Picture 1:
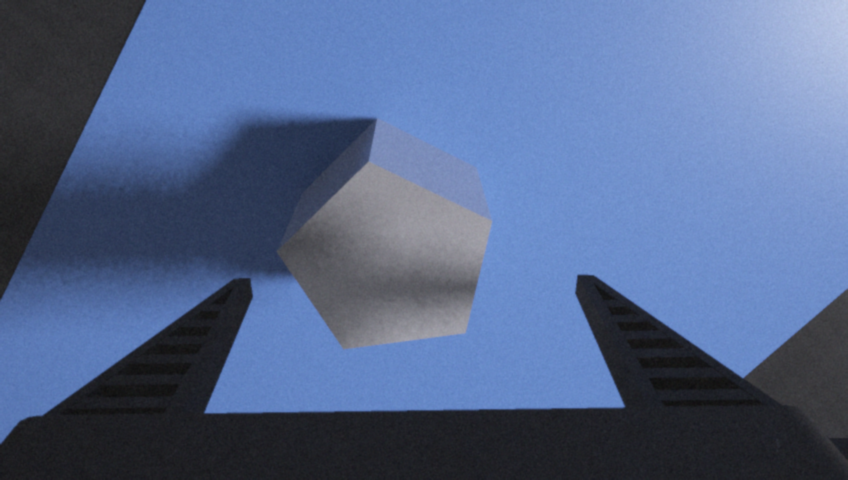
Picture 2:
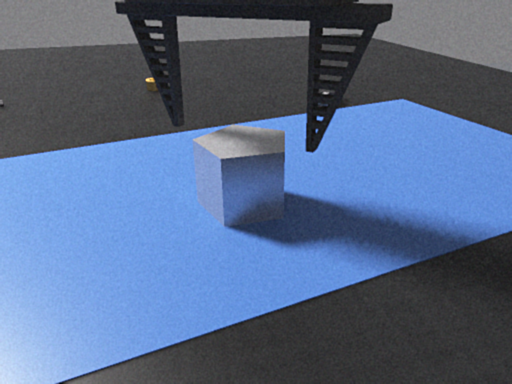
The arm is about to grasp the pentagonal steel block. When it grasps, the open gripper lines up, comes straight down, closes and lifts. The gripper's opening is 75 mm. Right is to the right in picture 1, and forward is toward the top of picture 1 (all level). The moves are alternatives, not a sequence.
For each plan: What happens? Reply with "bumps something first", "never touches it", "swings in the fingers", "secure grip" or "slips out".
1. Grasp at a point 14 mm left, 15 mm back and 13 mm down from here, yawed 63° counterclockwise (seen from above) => bumps something first
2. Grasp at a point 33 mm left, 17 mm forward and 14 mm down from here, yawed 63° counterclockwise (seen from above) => never touches it
